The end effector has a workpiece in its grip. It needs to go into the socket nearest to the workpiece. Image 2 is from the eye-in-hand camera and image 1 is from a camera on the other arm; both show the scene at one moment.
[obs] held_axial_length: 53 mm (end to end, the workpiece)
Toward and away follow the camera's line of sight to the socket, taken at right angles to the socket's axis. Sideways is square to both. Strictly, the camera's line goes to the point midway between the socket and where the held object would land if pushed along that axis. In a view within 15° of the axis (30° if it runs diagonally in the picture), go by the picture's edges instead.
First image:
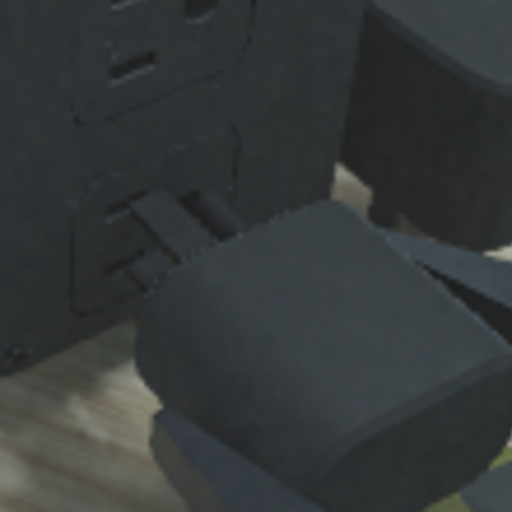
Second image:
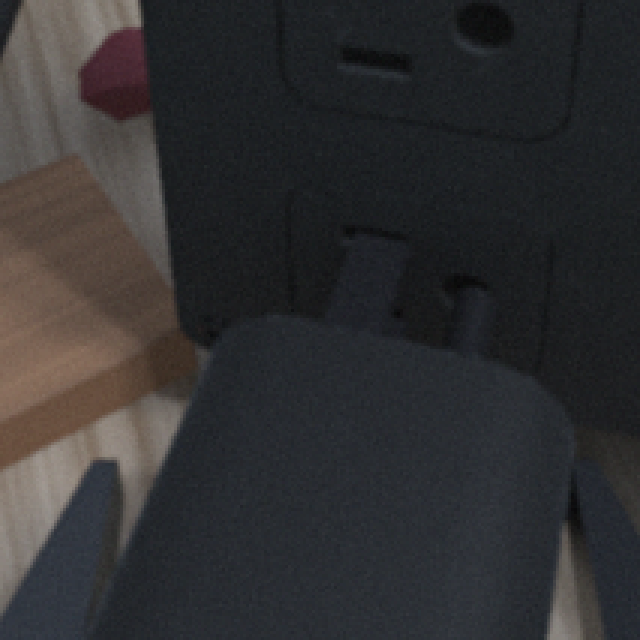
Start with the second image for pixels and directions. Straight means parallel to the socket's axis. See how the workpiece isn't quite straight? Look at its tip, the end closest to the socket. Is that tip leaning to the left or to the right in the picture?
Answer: Right

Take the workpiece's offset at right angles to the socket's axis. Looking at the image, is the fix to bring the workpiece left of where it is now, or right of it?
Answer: The fix is to bring it left.

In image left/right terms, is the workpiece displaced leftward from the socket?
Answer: No

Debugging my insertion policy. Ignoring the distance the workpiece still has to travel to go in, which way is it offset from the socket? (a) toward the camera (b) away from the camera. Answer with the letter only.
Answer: a

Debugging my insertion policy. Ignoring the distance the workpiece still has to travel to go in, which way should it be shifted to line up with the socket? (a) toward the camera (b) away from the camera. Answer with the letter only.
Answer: b
